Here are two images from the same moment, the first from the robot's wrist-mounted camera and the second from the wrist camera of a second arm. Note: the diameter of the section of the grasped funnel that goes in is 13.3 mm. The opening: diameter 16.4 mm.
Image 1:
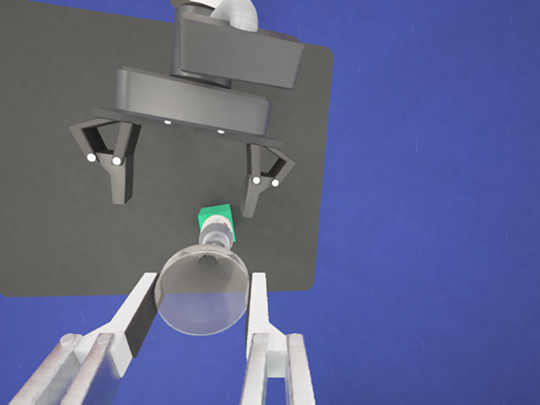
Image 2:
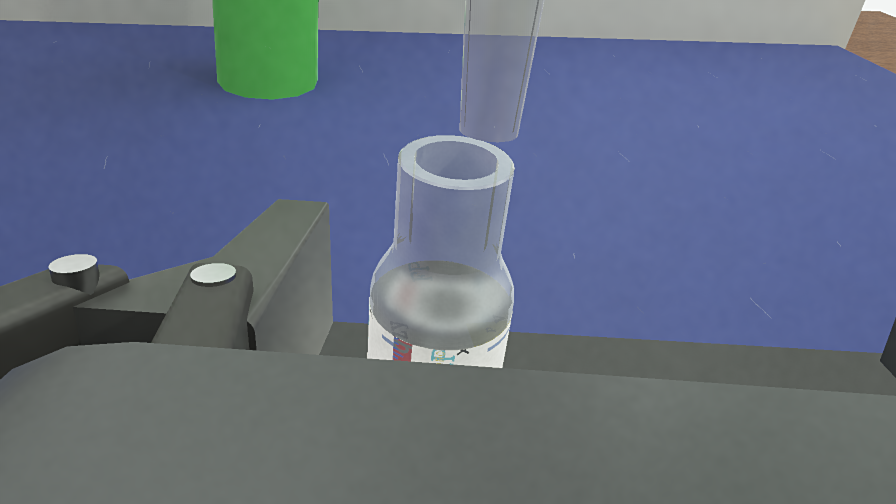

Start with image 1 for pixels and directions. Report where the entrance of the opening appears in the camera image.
(215, 250)

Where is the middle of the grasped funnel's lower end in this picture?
(209, 247)

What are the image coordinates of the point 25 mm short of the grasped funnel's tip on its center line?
(207, 261)

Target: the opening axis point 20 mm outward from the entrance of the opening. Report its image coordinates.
(215, 258)

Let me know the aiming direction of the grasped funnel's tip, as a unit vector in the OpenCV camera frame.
[-0.17, -0.22, 0.96]

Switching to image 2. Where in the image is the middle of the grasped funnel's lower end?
(488, 131)

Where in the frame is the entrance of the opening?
(456, 159)

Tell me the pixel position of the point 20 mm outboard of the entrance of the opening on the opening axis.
(467, 56)

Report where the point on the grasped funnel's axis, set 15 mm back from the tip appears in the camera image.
(498, 47)

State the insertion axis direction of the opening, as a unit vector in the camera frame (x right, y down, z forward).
[-0.09, 0.82, 0.56]

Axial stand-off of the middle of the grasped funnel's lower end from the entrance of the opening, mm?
8.3 mm

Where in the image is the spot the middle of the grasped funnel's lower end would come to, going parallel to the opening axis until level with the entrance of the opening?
(483, 172)

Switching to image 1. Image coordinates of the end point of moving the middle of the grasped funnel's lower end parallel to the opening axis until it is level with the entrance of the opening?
(209, 244)

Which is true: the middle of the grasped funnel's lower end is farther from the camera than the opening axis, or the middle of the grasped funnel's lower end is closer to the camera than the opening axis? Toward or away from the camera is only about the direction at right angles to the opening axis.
closer

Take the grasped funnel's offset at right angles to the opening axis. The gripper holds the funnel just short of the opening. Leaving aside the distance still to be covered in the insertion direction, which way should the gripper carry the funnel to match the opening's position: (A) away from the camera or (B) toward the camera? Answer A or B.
A

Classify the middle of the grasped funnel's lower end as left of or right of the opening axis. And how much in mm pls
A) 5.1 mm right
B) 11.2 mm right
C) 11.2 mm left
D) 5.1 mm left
D

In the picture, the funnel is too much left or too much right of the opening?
Too much left

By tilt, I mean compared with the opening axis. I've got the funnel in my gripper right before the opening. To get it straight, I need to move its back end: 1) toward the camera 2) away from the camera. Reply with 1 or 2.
1

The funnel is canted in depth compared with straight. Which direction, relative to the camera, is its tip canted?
Toward the camera

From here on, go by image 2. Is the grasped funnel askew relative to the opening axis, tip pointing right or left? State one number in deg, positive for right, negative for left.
0.6

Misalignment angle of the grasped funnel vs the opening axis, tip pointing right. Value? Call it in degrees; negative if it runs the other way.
0.6
